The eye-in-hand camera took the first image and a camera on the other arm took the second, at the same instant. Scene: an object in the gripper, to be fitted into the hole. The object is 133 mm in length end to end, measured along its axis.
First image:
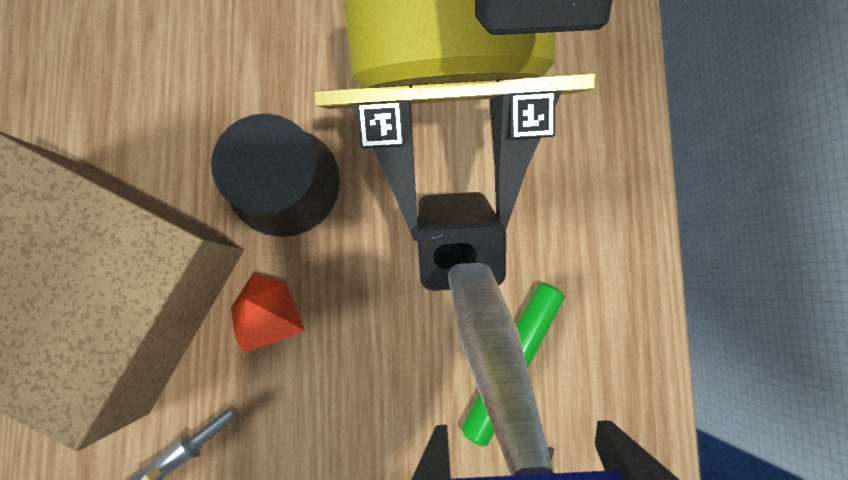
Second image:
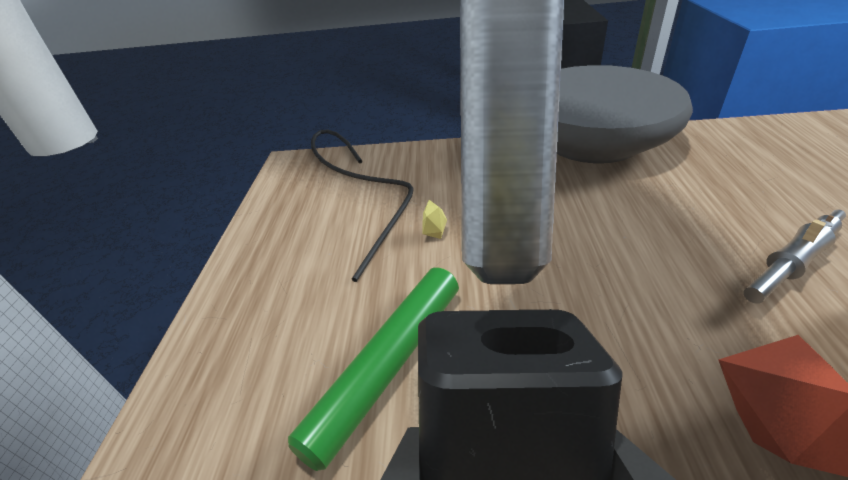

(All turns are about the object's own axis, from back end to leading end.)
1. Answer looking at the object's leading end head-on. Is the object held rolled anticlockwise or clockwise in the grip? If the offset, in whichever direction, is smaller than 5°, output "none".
none

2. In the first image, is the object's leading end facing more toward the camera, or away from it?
away

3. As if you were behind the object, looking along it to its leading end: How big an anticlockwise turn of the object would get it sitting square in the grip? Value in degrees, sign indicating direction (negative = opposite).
0
